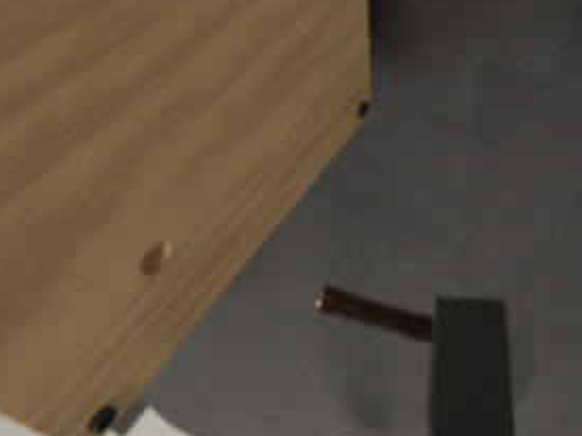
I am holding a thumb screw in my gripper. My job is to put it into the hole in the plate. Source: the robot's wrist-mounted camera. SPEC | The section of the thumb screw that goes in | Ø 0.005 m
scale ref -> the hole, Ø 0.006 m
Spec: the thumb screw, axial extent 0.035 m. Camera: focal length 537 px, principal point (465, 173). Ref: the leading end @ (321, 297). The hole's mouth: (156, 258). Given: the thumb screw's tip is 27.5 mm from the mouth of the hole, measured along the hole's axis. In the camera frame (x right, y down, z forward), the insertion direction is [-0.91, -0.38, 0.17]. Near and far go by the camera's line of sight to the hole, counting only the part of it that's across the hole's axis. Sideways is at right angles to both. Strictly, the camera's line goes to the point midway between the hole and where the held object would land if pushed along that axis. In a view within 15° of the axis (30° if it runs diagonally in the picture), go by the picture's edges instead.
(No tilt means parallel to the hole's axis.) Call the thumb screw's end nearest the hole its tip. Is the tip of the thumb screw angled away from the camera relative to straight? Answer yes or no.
no
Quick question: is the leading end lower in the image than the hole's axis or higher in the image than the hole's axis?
higher
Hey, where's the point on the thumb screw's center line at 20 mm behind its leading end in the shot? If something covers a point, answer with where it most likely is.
(443, 334)
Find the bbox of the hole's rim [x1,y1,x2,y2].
[140, 241, 171, 276]
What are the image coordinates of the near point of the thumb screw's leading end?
(320, 296)
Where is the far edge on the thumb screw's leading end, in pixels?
(322, 299)
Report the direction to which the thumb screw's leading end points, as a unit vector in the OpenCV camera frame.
[-0.95, -0.31, -0.08]
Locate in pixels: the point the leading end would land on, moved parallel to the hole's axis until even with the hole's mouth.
(175, 228)
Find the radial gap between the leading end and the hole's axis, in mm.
5.5 mm
